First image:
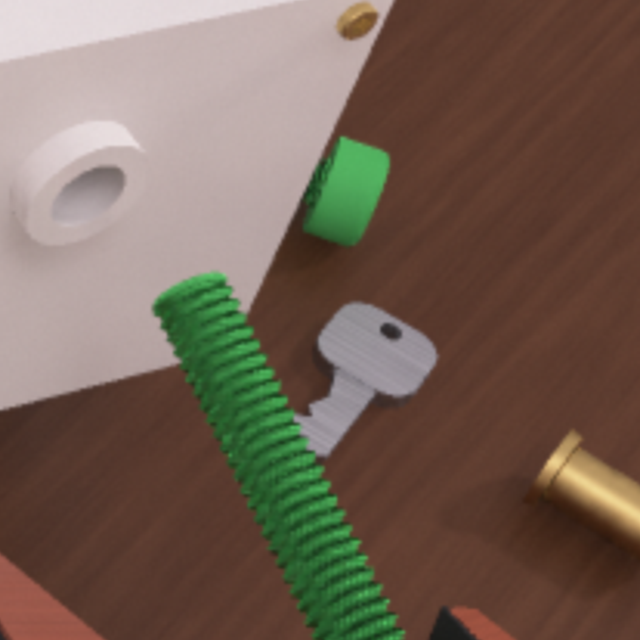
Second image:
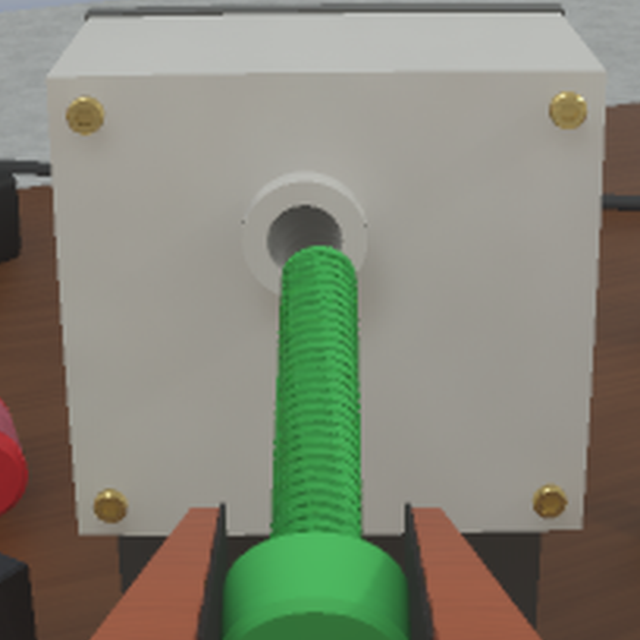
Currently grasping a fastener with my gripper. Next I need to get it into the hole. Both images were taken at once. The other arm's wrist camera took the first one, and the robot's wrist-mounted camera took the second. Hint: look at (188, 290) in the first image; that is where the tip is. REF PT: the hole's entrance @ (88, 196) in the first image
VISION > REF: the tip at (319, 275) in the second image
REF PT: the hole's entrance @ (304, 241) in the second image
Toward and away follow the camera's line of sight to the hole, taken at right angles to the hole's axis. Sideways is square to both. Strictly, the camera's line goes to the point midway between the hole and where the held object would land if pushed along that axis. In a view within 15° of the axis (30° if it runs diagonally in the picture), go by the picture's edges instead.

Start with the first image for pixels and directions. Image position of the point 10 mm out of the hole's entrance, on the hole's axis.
(129, 251)
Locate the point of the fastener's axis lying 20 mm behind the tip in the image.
(260, 437)
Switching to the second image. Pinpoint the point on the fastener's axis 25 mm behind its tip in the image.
(317, 402)
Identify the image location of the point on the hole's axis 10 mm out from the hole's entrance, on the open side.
(304, 265)
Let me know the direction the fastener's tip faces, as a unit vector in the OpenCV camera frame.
[0.01, -0.58, 0.81]
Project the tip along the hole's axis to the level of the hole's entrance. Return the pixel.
(318, 227)
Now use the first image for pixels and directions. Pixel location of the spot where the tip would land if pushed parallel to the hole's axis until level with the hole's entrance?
(105, 181)
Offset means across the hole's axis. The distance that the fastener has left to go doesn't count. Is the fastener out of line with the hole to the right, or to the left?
right
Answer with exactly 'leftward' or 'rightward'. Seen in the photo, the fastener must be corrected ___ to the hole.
leftward
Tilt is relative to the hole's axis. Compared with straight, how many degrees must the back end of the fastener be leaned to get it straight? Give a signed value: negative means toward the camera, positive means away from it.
-12.2°
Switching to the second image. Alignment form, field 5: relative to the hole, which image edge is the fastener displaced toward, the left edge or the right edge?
Right edge
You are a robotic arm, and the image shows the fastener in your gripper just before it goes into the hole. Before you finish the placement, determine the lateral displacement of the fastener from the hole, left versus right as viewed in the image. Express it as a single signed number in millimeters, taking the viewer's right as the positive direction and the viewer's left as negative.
+2 mm
